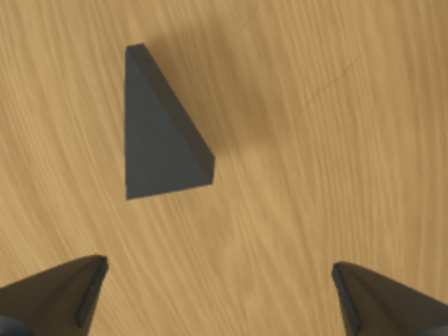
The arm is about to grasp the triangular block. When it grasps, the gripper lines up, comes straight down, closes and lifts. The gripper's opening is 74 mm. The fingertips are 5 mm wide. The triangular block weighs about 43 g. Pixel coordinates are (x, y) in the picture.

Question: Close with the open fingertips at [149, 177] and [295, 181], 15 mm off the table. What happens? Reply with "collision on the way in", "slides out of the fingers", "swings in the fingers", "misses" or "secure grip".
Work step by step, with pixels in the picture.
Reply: Way in: a finger hits the triangular block at [141, 187].
Answer: collision on the way in
